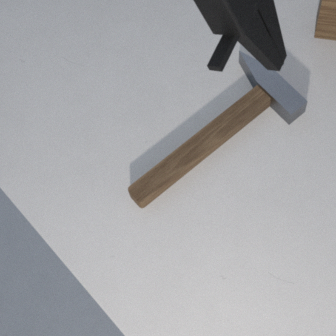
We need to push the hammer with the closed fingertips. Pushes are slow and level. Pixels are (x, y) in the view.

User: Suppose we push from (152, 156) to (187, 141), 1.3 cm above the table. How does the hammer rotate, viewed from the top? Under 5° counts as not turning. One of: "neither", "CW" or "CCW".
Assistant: neither
